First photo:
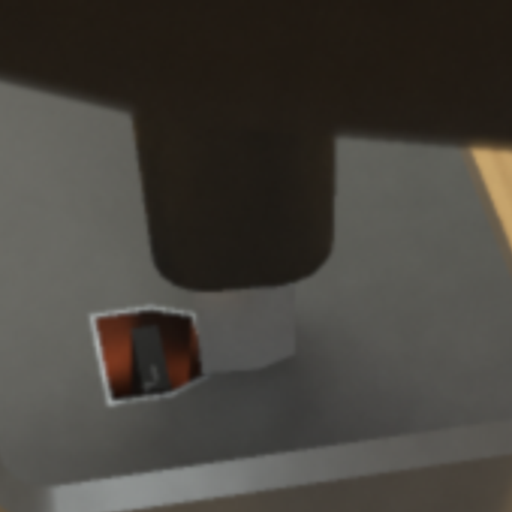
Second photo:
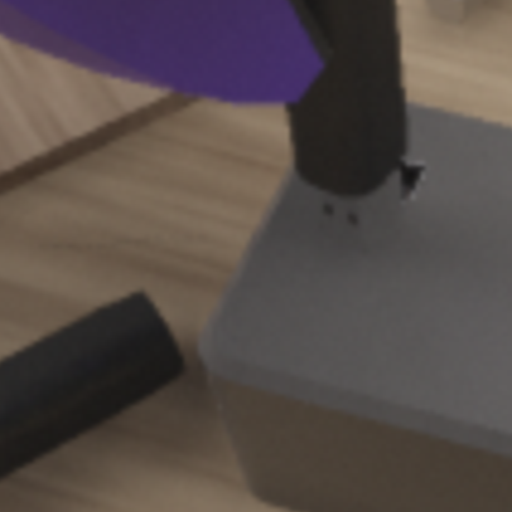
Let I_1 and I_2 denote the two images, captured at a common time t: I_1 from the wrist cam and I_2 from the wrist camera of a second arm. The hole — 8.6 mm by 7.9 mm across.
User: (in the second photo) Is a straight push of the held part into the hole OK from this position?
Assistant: Not yet. Swing the held part's top 3° left and 6° toward the camera, pivoting on its leading end. Twist it 10° counterclockwise, as seen from its top. Move the held part 3.7 mm right and 6.9 mm away from the camera. Then slide it straight in.
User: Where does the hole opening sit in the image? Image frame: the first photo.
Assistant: [150, 351]
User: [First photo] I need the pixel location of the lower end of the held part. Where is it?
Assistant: [246, 330]
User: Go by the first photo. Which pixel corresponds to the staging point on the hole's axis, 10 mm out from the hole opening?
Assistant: [152, 269]
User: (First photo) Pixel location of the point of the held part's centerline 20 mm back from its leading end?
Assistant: [236, 155]
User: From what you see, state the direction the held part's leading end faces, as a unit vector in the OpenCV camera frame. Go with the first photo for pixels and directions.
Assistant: [0.18, 0.49, 0.85]
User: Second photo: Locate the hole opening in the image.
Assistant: [382, 182]
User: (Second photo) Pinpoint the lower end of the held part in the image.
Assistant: [361, 227]
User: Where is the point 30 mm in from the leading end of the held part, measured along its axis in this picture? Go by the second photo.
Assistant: [339, 44]
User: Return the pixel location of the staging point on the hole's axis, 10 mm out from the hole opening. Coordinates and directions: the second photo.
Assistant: [373, 131]
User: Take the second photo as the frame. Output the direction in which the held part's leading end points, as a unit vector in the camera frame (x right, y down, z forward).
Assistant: [-0.06, 0.65, 0.76]
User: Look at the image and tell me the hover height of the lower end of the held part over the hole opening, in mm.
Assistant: 0.6 mm
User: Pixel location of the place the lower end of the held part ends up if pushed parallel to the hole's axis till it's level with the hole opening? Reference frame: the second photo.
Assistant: [361, 230]
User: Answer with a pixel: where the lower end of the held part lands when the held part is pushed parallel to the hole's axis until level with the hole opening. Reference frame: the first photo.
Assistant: [246, 335]
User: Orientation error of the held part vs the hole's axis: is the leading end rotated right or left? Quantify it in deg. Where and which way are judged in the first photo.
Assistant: right, 6°
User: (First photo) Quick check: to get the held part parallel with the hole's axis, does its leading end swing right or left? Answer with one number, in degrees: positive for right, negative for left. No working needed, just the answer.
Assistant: -6
